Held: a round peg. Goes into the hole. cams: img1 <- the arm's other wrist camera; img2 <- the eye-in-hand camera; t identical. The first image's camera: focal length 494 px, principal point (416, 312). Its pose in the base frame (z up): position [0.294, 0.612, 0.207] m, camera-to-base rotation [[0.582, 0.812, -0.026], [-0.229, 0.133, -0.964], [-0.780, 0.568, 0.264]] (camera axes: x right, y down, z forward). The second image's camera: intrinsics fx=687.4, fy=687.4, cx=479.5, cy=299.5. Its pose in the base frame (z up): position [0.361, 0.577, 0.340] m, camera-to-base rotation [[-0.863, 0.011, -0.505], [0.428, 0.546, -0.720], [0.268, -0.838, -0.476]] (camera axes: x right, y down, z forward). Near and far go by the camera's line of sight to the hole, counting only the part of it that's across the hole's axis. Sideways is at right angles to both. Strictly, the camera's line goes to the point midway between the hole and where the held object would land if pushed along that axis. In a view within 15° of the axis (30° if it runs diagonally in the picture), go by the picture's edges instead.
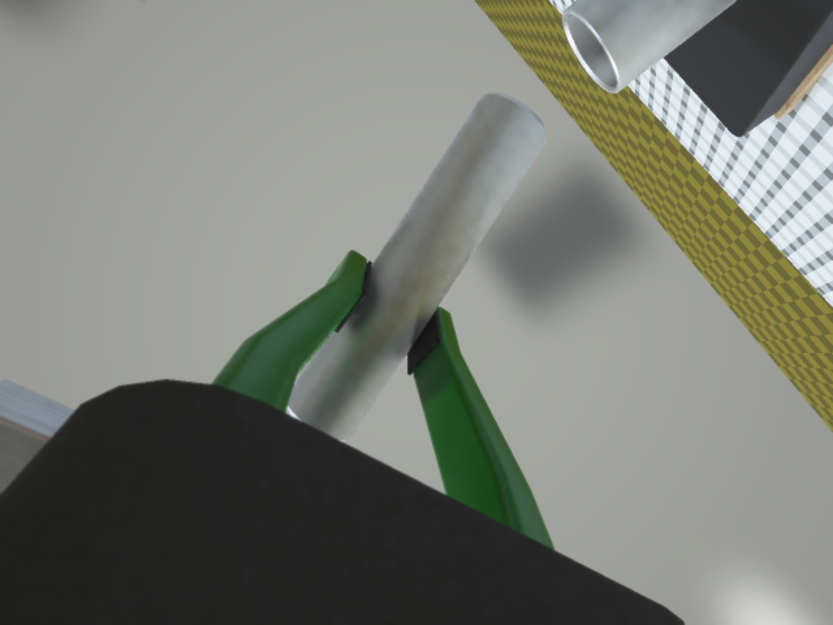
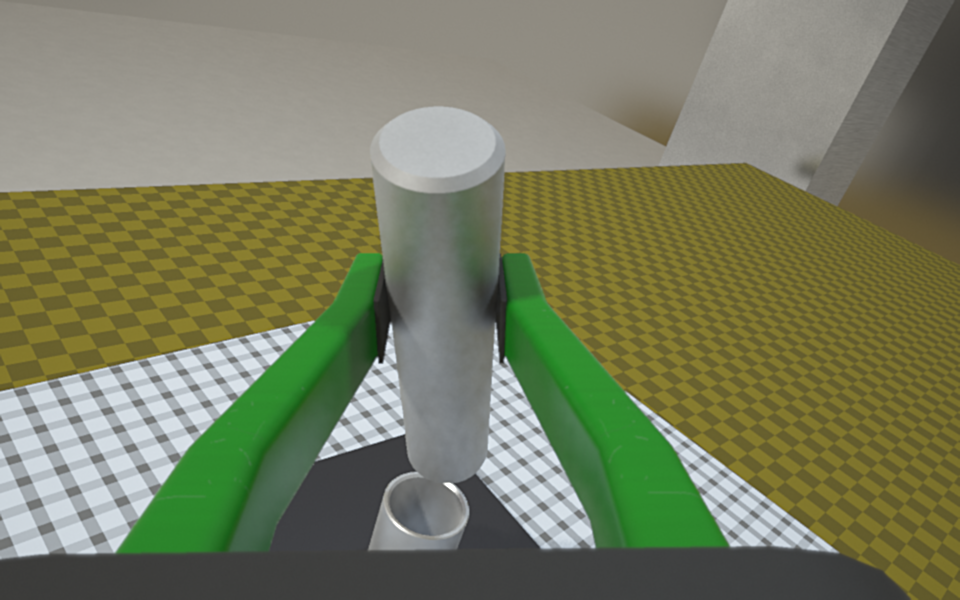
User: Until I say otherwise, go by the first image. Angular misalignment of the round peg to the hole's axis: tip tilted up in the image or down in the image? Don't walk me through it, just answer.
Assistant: up
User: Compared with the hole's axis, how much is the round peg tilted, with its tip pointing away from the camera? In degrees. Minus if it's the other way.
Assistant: 17
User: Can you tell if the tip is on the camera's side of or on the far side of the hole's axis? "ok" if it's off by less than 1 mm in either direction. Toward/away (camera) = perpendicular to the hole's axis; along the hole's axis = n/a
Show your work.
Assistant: The first image: tip at (515, 115), hole at (589, 53)
The second image: tip at (447, 449), hole at (427, 503)
Let g be the gap along the axis, d the offset away from the first image's camera, and s the offset downward in the first image
s ≈ 0.7 mm
In the first image it looks 28.1 mm out along the axis: 0.97 g + 0.26 d = 28.1
In the second image it looks 18.6 mm out along the axis: 0.7 g + 0.65 d - 0.29 s = 18.6
Solving: g = 29.8 mm, d = -3.2 mm
=> camera's side
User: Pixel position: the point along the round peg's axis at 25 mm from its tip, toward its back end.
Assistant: (475, 178)
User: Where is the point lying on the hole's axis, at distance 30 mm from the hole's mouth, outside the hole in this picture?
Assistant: (513, 115)
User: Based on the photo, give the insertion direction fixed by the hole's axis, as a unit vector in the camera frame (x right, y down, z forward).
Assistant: [0.78, -0.57, -0.26]
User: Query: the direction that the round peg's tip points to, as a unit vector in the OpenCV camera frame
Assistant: [0.55, -0.84, -0.04]
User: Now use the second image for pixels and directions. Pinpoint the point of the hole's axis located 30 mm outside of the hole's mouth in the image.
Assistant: (447, 441)
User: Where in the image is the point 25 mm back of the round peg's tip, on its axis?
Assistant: (446, 409)
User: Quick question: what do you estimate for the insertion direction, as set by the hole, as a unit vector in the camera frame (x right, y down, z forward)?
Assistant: [-0.27, 0.84, 0.48]
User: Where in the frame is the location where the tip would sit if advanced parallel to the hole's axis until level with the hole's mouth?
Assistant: (426, 511)
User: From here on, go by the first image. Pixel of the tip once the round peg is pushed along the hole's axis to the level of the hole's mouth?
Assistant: (593, 53)
